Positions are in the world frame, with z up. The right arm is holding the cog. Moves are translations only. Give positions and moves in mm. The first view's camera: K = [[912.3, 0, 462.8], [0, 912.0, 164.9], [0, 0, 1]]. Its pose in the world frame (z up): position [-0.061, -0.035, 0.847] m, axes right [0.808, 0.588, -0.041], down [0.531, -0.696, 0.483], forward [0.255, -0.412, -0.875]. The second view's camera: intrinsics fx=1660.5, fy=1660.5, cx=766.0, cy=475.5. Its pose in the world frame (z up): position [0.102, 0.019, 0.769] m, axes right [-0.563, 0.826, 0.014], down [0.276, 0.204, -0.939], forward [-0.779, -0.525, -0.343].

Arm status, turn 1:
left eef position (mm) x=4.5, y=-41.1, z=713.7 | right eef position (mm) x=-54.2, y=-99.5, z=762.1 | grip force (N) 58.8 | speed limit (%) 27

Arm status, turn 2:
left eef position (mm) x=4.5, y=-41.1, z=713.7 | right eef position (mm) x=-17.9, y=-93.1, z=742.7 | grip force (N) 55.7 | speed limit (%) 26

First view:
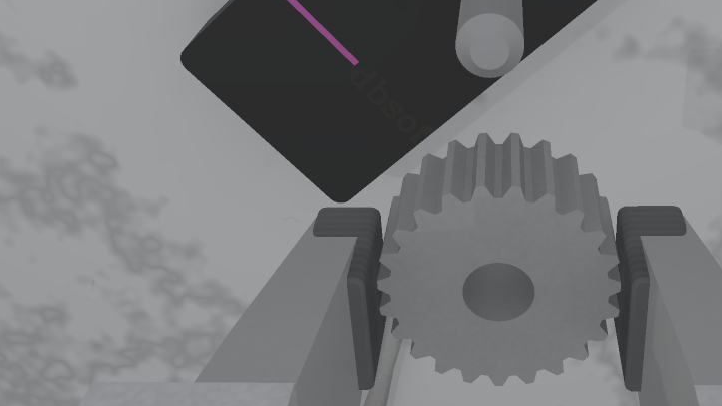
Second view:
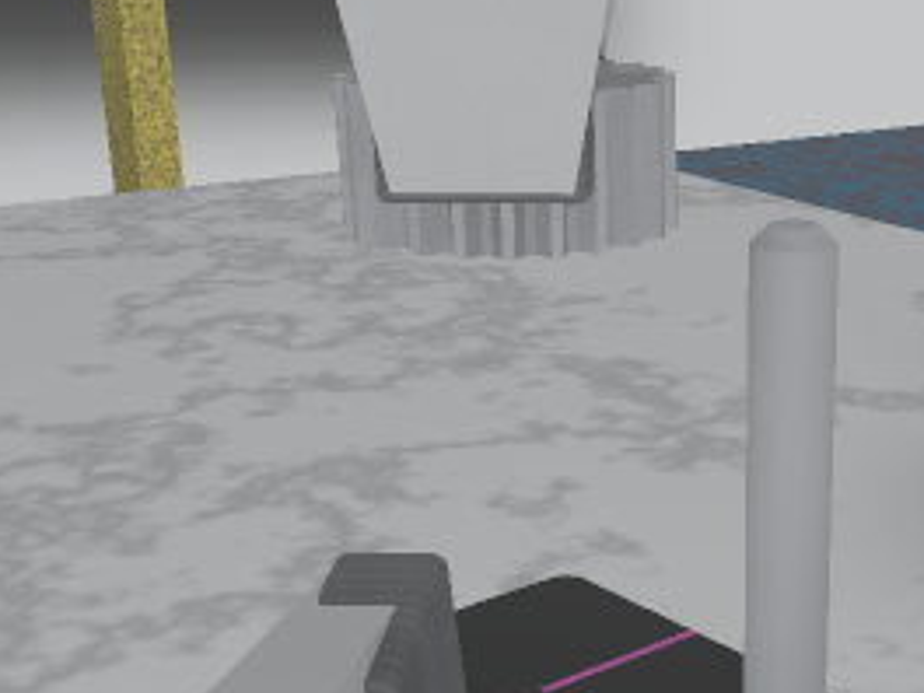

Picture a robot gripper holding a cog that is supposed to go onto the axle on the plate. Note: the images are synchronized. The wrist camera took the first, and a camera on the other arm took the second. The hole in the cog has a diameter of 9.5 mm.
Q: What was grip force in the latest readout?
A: 55.7 N
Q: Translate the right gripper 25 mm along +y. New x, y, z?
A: x=-17.9, y=-68.1, z=742.7
